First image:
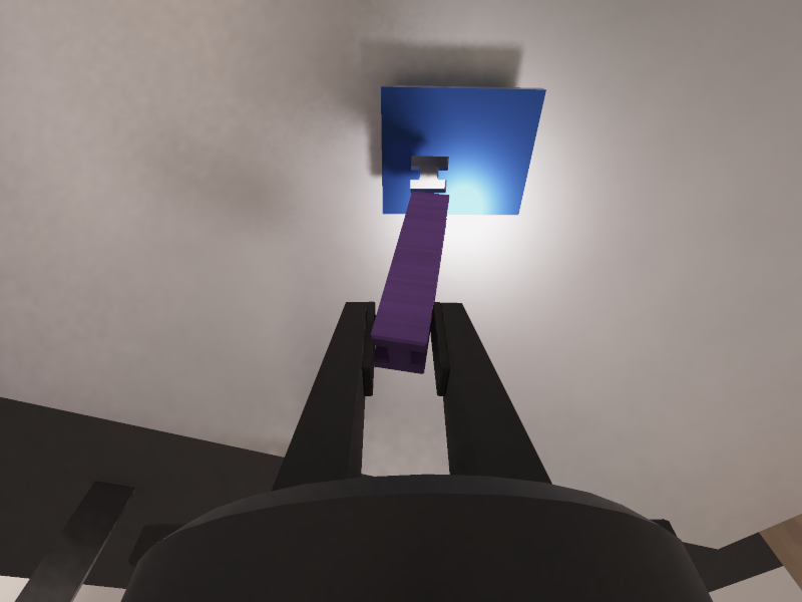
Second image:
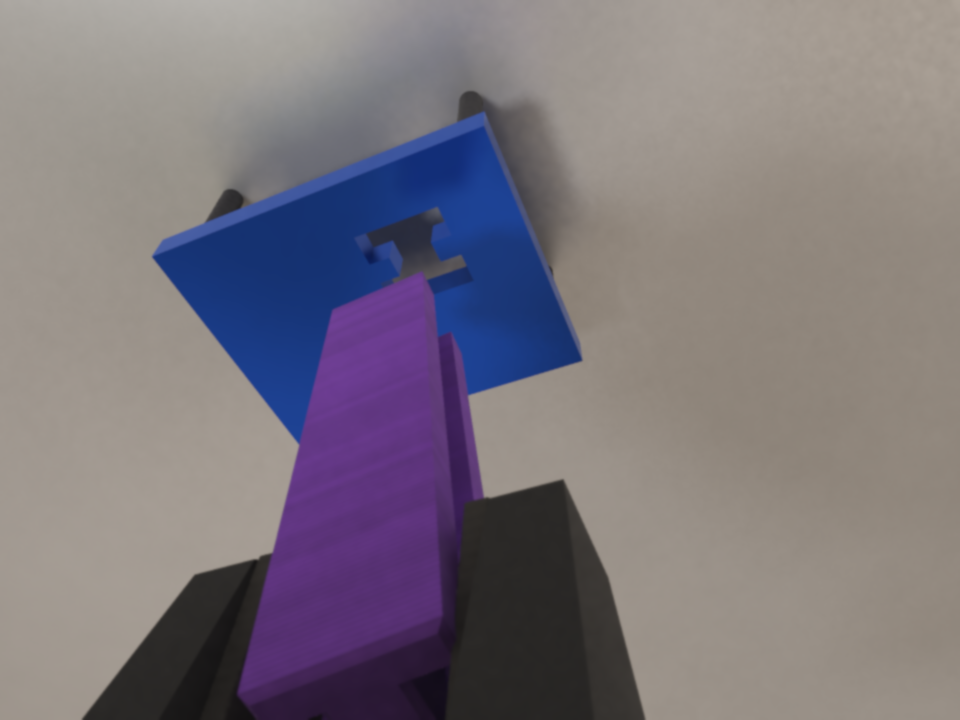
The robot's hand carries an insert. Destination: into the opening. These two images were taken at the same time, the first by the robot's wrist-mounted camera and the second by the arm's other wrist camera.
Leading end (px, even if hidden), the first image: (429,208)
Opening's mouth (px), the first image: (429,175)
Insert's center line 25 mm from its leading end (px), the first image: (421,245)
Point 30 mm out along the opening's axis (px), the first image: (435,198)
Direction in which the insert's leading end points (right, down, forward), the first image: [0.17, -0.72, 0.67]
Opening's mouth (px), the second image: (415,259)
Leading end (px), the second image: (398,330)
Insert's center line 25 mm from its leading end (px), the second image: (396,403)
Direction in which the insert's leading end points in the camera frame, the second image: [-0.09, -0.41, 0.91]
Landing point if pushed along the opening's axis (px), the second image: (413,237)
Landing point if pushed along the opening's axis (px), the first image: (424,184)

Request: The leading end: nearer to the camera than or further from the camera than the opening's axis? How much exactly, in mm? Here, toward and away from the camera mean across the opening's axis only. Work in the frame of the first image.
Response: 3.9 mm further

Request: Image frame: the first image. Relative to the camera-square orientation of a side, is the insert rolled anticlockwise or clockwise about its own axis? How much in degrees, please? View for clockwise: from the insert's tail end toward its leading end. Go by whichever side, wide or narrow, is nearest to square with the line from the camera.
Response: 7 deg anticlockwise

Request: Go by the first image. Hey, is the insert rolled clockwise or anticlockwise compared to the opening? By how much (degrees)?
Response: 0 deg

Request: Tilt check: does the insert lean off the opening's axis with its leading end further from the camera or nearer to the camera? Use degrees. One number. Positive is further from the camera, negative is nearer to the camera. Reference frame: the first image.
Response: -8

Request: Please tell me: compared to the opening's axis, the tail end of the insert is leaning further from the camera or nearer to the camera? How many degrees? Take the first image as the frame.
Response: 8 deg further

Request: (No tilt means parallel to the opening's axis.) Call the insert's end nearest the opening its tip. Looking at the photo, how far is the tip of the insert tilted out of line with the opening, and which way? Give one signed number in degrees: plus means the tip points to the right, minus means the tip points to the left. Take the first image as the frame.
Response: 13°

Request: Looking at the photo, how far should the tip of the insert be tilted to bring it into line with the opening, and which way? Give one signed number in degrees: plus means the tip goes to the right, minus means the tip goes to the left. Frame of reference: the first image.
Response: -13°

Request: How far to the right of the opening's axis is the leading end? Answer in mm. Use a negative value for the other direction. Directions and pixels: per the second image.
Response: -1.0
